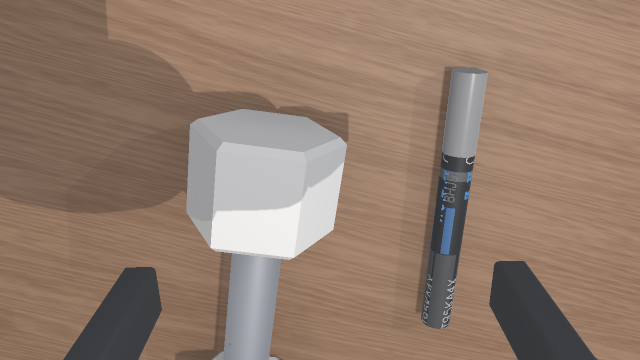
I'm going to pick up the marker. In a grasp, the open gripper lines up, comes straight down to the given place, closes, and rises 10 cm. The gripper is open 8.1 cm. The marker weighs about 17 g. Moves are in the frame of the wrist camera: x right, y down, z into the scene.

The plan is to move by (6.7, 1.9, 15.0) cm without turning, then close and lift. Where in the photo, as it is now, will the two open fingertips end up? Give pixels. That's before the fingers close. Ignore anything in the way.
(371, 264) and (521, 261)

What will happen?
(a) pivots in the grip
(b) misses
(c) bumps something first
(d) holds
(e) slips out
d

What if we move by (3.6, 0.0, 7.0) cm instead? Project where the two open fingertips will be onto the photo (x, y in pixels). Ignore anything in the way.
(311, 249) and (523, 246)

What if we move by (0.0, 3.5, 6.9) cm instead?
(217, 342) and (429, 339)

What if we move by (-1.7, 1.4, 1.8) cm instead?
(119, 325) and (409, 320)

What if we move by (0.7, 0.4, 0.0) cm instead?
(187, 306) and (519, 300)
